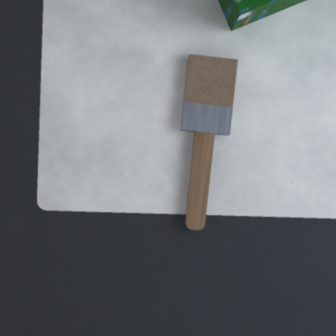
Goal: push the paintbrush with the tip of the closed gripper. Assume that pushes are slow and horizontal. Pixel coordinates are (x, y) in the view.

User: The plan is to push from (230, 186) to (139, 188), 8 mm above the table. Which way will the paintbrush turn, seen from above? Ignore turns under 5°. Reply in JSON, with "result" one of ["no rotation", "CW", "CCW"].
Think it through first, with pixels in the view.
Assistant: In the view, it goes mostly left.
The center of mass is at (205, 127).
The push's line passes below the center of mass.
Pushing left, below the center of mass, turns it clockwise.
Answer: {"result": "CW"}
